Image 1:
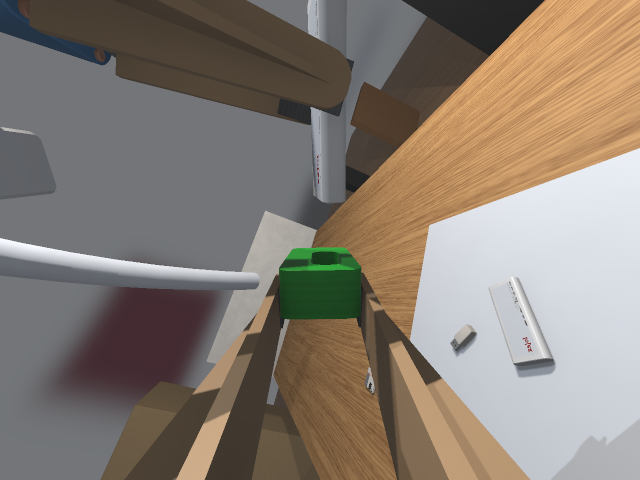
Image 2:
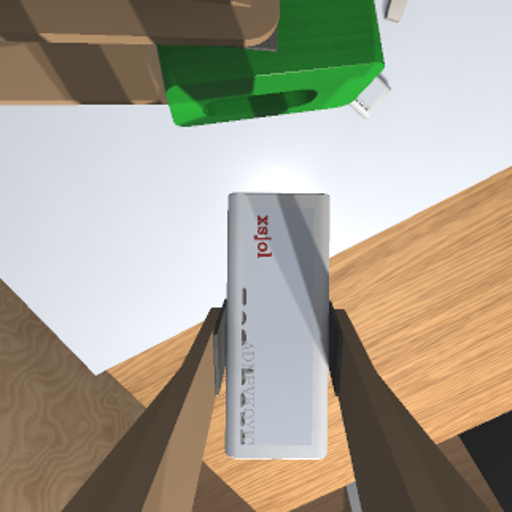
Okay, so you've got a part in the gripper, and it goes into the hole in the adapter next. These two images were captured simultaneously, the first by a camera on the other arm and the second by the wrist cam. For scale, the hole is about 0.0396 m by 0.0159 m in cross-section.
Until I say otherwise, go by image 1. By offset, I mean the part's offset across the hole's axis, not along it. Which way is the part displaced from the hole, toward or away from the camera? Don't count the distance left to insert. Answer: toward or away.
away
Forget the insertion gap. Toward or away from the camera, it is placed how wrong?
Too far away from the camera
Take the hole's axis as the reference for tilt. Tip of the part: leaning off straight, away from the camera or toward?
Away
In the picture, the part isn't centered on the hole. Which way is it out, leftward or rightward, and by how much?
Rightward, 1.3 mm
